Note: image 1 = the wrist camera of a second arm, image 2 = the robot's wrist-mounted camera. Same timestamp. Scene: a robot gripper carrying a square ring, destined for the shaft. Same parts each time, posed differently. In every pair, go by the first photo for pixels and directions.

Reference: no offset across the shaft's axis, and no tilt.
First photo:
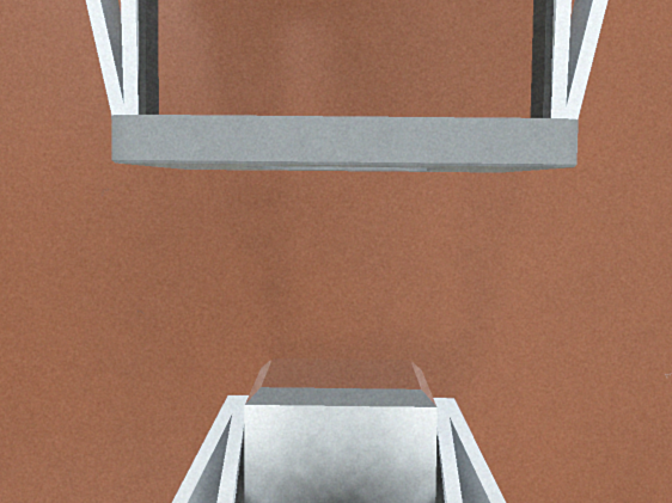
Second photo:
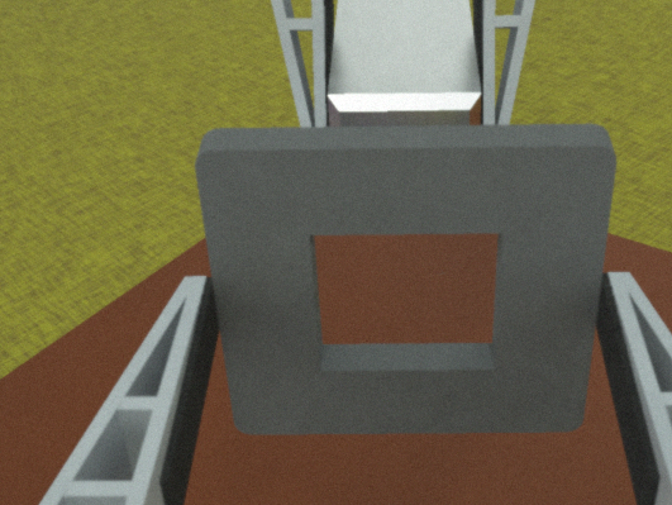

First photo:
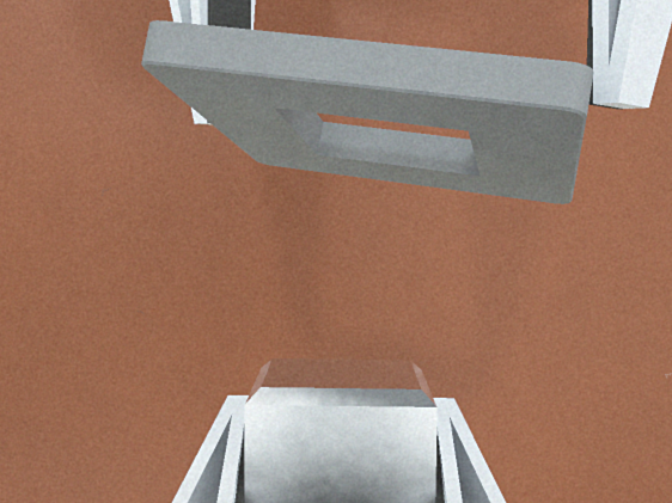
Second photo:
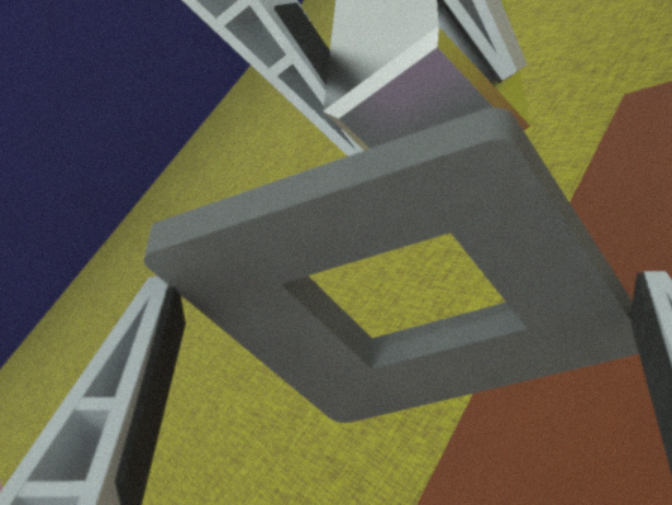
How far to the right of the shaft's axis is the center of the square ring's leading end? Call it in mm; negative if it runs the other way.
+5
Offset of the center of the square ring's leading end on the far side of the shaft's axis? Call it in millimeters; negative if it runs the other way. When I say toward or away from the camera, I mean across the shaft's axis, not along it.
+1
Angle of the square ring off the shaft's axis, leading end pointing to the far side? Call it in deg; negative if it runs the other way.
-11
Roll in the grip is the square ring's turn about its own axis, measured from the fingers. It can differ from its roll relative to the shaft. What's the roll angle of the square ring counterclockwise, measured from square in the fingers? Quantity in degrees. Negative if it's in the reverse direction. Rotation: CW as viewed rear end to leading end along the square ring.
+27

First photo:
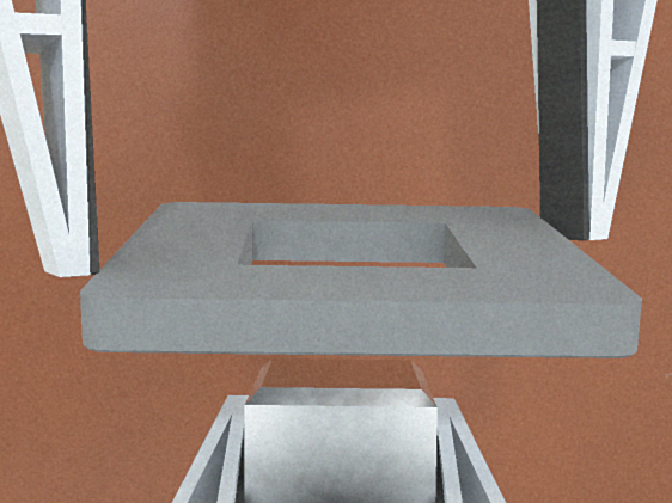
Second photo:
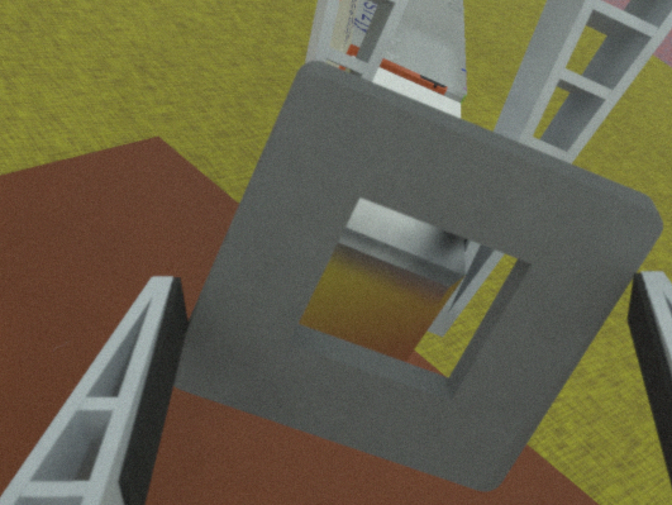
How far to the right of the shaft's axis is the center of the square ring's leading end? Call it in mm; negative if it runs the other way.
+1
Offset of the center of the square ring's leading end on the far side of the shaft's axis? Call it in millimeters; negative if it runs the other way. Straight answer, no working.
-19
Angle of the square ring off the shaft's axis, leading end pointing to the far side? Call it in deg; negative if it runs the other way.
+8
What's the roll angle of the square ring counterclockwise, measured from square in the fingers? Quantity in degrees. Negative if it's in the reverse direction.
-25
